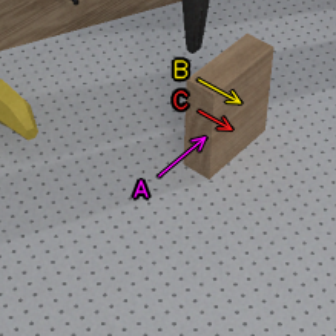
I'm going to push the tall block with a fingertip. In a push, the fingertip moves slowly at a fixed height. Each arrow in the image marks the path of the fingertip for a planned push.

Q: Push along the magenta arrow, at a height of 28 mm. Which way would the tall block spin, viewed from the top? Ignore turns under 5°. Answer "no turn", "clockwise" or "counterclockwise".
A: no turn
